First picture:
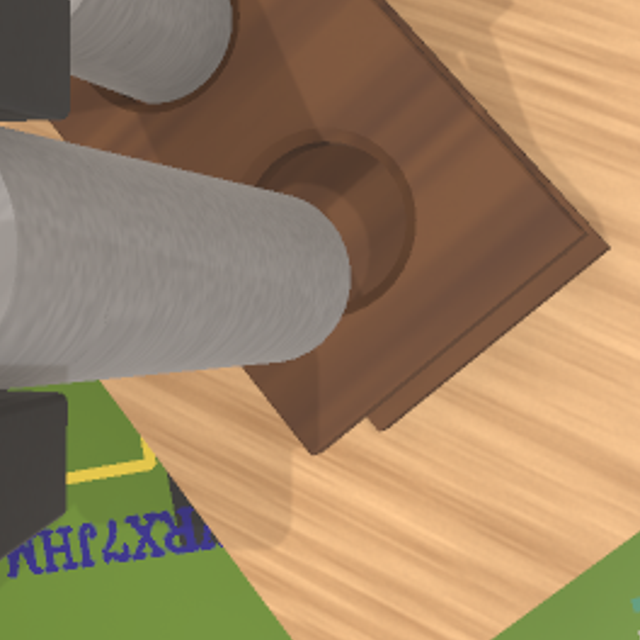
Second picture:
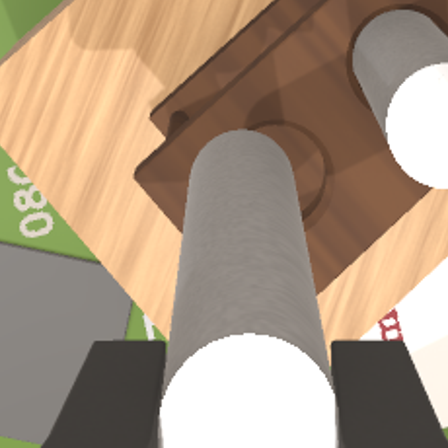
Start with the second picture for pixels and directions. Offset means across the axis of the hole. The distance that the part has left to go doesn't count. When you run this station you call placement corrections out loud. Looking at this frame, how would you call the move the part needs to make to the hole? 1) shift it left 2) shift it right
2

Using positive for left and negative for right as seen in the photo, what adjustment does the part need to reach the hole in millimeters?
-7.2 mm

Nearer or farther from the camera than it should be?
nearer

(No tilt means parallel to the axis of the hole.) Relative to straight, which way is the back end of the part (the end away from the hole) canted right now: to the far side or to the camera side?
Camera side

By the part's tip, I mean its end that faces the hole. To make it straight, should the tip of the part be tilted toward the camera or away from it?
The tip should be tilted 2° toward the camera.

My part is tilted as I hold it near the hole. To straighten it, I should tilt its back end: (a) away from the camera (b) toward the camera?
a
